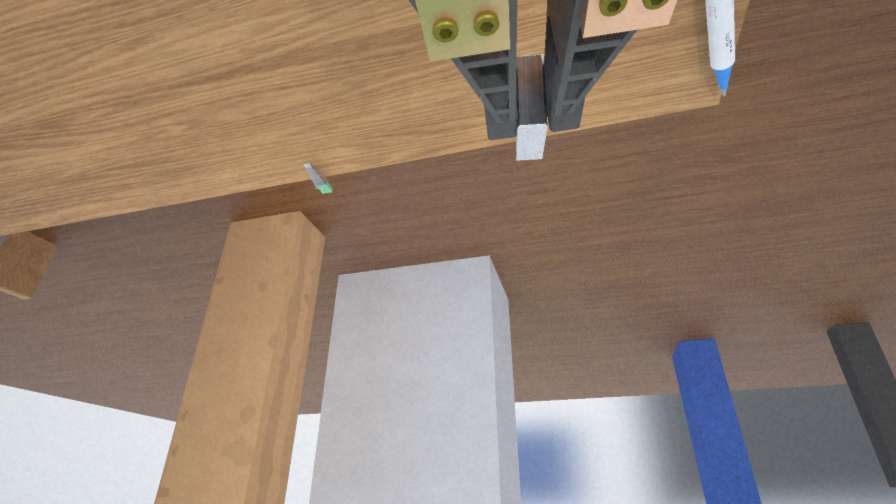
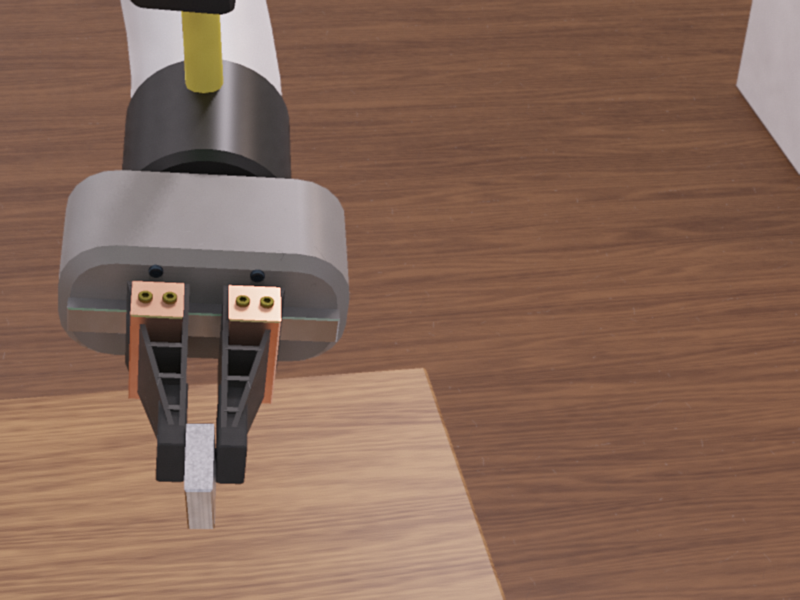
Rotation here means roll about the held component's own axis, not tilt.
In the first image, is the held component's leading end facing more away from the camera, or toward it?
Away

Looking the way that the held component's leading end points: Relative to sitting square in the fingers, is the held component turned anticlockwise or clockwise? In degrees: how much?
Clockwise, 5°

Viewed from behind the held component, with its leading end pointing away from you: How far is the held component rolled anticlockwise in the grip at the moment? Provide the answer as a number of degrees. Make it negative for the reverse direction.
-5

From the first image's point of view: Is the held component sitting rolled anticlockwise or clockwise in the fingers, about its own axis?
Clockwise
